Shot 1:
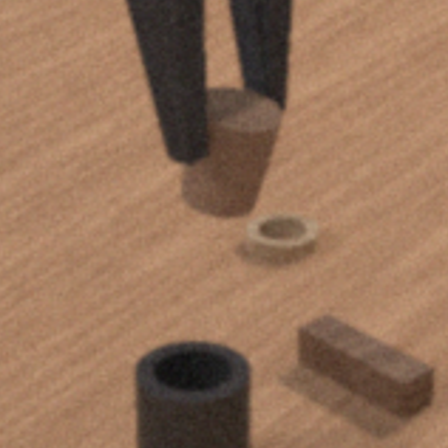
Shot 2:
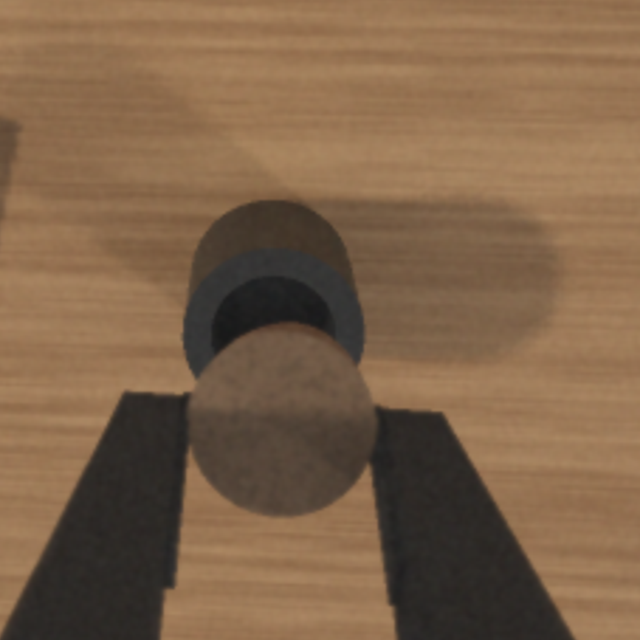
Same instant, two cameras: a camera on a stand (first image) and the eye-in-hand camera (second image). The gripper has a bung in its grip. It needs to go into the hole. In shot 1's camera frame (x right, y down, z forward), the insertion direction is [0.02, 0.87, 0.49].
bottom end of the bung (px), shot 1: (217, 198)
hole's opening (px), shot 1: (192, 370)
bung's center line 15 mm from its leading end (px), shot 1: (229, 144)
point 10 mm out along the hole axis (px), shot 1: (192, 336)
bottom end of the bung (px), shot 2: (288, 392)
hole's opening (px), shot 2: (273, 335)
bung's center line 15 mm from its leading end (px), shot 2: (283, 411)
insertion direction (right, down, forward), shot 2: [0.09, -0.30, 0.95]
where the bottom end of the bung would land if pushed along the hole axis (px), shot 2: (280, 282)
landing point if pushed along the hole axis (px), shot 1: (219, 383)
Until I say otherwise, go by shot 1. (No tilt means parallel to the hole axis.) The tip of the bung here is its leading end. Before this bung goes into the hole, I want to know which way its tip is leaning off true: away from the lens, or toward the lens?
Away from the lens
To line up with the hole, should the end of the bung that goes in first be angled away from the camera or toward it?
toward
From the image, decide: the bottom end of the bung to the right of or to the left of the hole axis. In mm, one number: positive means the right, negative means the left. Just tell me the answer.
6.7
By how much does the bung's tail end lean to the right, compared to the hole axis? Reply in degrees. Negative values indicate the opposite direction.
11
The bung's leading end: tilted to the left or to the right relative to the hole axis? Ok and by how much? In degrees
11° left
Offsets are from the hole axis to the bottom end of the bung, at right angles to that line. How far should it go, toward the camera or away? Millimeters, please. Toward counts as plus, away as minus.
-6.2 mm
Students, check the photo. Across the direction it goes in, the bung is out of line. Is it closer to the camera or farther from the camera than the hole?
Closer
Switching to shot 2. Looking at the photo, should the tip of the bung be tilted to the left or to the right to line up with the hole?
To the left.
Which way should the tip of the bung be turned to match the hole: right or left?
Left
